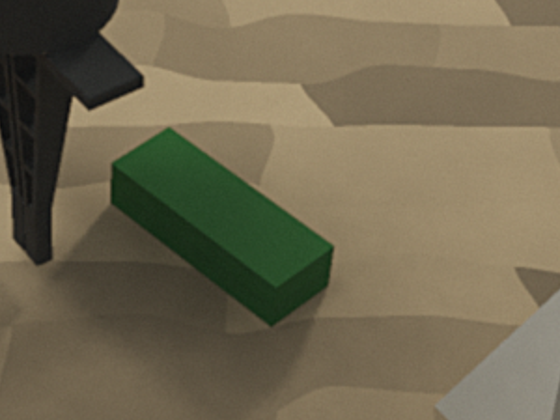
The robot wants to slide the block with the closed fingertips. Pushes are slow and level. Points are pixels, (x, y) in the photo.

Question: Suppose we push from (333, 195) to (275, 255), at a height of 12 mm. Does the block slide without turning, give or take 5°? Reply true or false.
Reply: false
